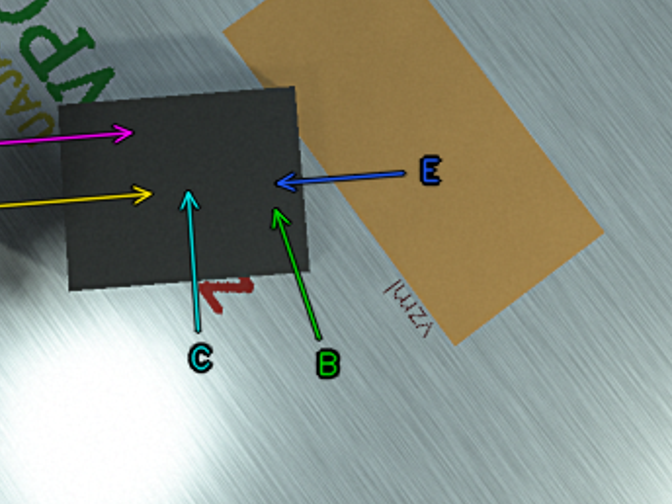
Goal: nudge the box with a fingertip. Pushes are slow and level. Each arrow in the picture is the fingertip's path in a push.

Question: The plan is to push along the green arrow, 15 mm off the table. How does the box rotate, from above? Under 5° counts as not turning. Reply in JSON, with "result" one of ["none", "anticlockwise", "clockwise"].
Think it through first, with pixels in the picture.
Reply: The push goes from [319, 338] to [276, 210].
In the picture, it goes mostly up.
The center of mass is at [186, 189].
The push's line passes right of the center of mass.
Pushing up, right of the center of mass, turns it counterclockwise.
Answer: {"result": "anticlockwise"}
